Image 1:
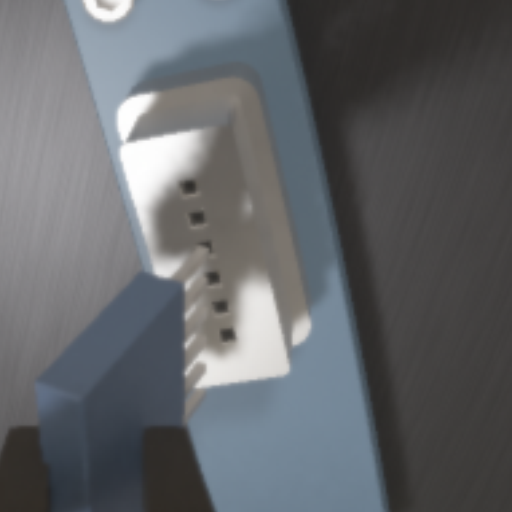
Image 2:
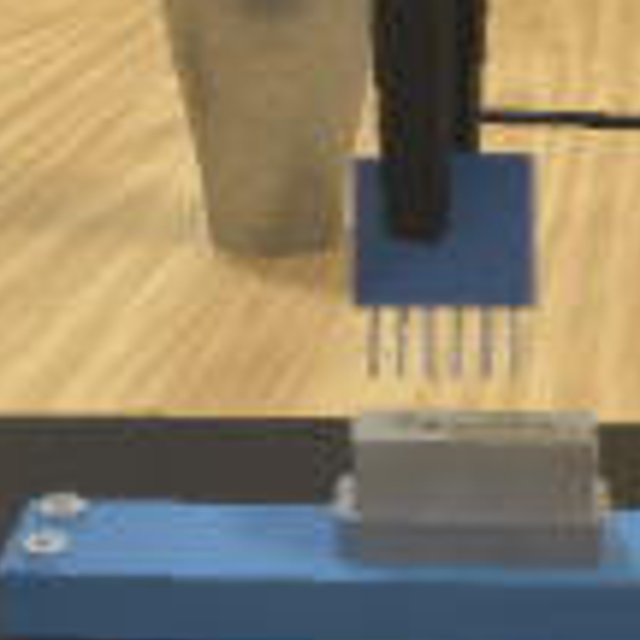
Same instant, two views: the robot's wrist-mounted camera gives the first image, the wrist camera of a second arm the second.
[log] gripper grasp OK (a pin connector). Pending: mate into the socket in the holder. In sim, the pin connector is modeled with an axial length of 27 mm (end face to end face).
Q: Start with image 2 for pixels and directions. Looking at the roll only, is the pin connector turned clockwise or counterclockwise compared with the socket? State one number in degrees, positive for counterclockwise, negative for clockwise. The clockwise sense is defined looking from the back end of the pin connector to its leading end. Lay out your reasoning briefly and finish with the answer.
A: Across its leading end, its midline runs from [369, 377] to [517, 377]
Matched to the socket, that would run from [366, 376] to [520, 378]
So it's rolled about 16° clockwise
Answer: -16
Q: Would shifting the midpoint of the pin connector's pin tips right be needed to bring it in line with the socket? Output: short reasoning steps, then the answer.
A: Leading end at [443, 377], socket at [474, 425]
Gap along the axis ≈ 5.8 mm
Pushed straight in, it lands at [442, 422]
Its miss has a component of 31.8 px left
Scale that way ≈ 8.27 px/mm
Offset = 31.8 / 8.27 = 3.8 mm
Answer: yes
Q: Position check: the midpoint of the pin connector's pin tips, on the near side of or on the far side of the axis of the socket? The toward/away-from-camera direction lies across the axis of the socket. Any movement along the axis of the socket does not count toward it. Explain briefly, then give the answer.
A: Image 2: leading end at [443, 377], socket at [474, 425]
Image 1: leading end at [202, 325], socket at [208, 264]
Let g be the gap along the axis, d the offset away from image 2's camera, and s the offset to the right in image 2
s ≈ -3.8 mm
In image 2 it looks 5.7 mm out along the axis: 0.94 g + 0.33 d = 5.7
In image 1 it looks 0.8 mm across the axis (right is positive): -0.9 d - 0.43 s = 0.8
Solving: g = 5.7 mm, d = 0.9 mm
Answer: far side
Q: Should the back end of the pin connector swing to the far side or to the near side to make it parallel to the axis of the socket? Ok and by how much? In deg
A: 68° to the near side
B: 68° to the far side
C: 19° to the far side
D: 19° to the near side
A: D
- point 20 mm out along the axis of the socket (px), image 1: [184, 366]
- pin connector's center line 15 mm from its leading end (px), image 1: [132, 411]
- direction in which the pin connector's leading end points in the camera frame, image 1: [0.50, -0.48, 0.72]
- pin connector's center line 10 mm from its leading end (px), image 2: [443, 295]
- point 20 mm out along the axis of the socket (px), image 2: [476, 266]
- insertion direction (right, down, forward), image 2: [0.01, 0.94, 0.33]
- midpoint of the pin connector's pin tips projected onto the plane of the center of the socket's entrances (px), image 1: [208, 298]
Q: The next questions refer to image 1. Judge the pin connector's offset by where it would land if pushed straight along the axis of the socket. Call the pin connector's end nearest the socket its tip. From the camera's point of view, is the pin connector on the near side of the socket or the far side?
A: The far side.
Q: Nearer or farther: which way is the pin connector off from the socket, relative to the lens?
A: Farther
